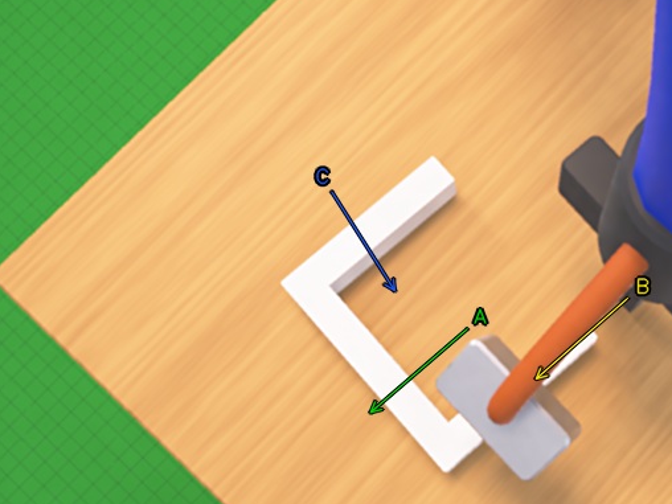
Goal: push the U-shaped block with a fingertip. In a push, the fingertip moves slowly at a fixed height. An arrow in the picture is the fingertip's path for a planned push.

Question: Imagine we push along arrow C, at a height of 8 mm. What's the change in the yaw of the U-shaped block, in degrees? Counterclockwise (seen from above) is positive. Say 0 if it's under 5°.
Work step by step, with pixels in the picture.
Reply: The push goes from (331, 191) to (394, 290).
In the picture, it goes mostly down.
The center of mass is at (420, 330).
The push's line passes through the center of mass.
Pushing down, through the center of mass, slides it with almost no turn.
Answer: 0
